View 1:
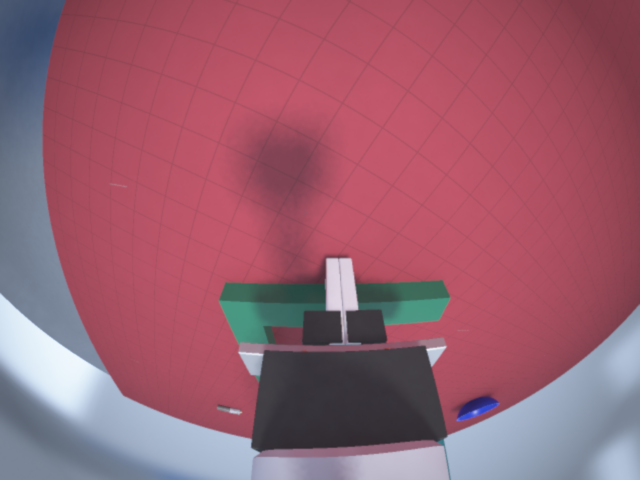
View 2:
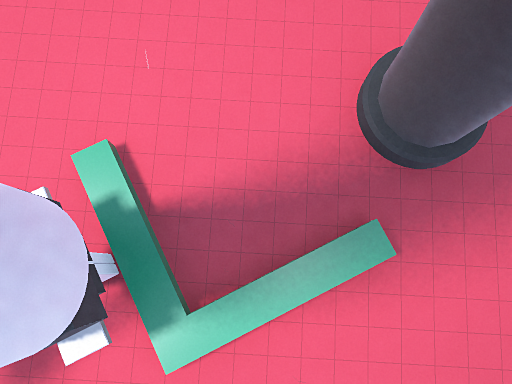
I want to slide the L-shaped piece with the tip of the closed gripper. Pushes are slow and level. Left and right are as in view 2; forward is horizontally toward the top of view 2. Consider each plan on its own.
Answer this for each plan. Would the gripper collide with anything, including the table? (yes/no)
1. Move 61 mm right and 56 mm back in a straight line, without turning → yes
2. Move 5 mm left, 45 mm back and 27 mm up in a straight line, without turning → no
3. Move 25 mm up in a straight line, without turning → no
